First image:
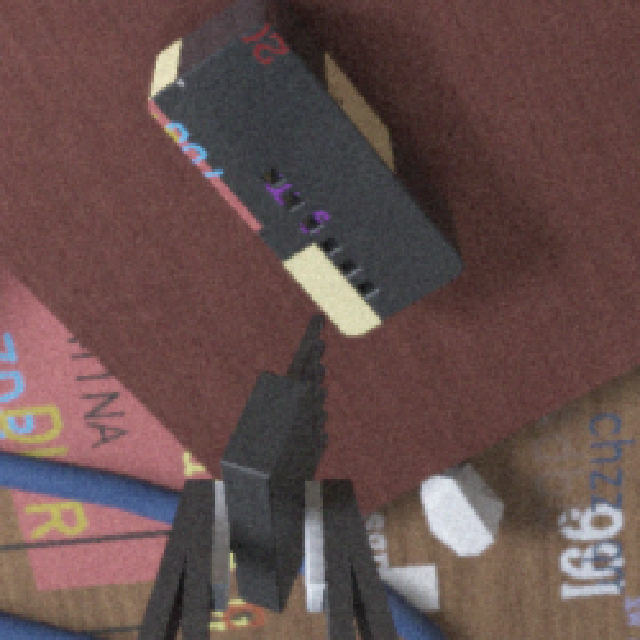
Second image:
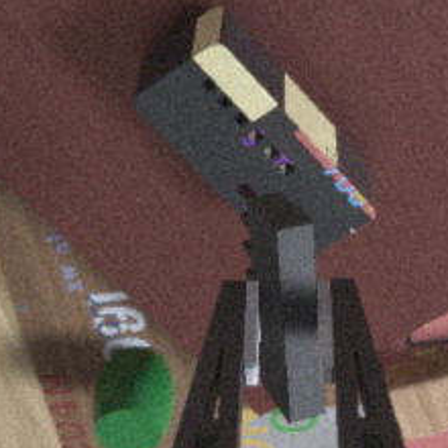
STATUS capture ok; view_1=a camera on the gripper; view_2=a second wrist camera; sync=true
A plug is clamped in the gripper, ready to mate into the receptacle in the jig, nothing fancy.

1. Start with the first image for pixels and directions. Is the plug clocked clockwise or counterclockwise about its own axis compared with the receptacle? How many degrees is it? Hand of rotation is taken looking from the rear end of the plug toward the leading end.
Clockwise, 37 deg
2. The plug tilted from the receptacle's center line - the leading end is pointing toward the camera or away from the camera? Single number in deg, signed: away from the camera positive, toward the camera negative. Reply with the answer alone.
-15
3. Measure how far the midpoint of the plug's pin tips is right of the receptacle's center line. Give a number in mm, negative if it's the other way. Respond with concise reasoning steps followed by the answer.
Leading end at (321, 379), receptacle at (321, 235)
Gap along the axis ≈ 37.3 mm
Pushed straight in, it lands at (313, 229)
Its miss has a component of 7.7 px left
Scale that way ≈ 6.36 px/mm
Offset = 7.7 / 6.36 = 1.2 mm
Answer: -1.2
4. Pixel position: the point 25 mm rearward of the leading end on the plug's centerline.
(252, 543)
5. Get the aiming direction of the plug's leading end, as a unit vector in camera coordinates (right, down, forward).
[0.36, -0.64, 0.68]
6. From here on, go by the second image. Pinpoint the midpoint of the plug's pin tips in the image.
(248, 258)
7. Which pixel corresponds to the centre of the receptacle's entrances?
(247, 128)
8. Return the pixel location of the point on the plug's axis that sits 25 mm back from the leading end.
(301, 324)
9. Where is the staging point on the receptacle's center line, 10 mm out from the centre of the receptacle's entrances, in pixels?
(246, 157)
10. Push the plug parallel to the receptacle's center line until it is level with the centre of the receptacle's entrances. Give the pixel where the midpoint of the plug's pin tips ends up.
(254, 132)
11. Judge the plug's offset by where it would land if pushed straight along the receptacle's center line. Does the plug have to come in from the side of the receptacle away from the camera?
Yes
